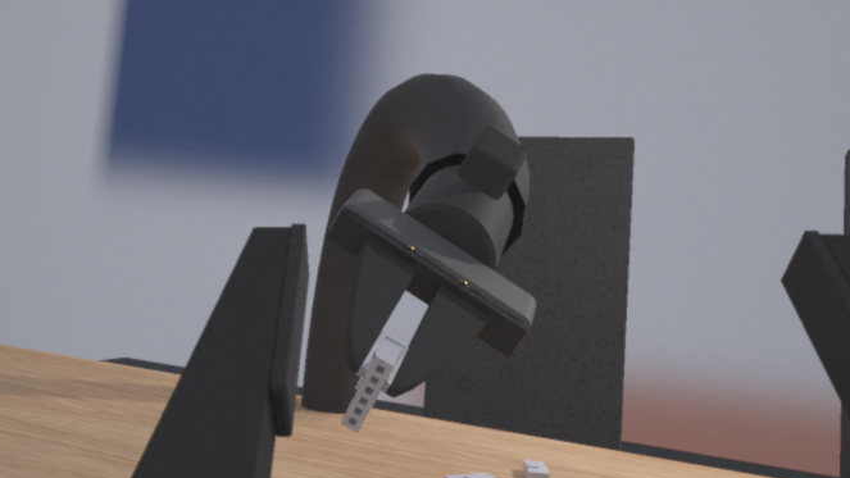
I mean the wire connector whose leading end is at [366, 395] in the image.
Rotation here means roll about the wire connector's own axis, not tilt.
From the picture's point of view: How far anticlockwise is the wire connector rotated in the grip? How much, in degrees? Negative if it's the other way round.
5
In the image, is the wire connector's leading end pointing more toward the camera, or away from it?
Toward
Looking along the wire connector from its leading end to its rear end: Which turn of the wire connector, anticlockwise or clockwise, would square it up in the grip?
Clockwise
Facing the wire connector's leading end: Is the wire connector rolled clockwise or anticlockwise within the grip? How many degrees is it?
Anticlockwise, 5°
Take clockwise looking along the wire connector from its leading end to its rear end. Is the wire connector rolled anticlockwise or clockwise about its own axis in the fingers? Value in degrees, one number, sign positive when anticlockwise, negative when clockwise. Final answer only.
5
